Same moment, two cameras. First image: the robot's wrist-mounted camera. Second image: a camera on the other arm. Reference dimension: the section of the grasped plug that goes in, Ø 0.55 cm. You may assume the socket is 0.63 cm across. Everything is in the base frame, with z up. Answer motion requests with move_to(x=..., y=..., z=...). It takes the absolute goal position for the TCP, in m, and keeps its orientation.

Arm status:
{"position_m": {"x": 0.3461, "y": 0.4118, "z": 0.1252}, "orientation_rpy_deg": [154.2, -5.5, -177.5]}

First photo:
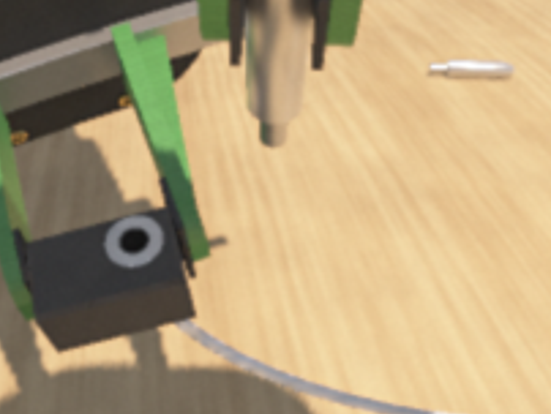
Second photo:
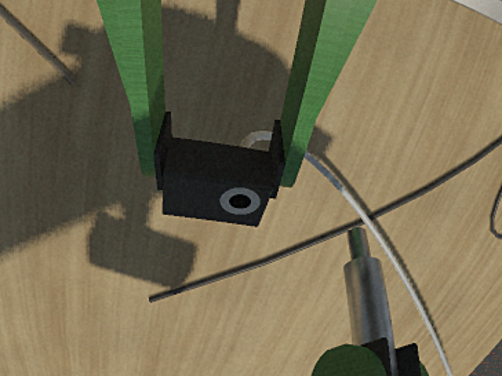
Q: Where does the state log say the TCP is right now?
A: {"x": 0.3461, "y": 0.4118, "z": 0.1252}
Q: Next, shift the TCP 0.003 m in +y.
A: move_to(x=0.3461, y=0.4148, z=0.1252)
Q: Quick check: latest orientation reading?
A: [154.2, -5.5, -177.5]
